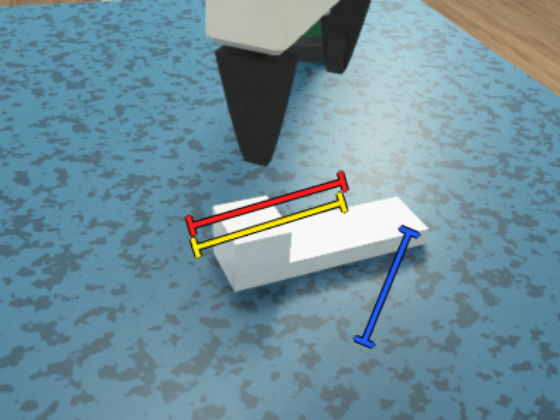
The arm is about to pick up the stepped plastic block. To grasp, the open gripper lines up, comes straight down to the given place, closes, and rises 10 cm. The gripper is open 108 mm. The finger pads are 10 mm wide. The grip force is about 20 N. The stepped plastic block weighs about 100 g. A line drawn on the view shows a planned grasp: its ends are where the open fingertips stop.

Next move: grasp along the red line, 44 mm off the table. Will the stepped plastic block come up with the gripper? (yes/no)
no
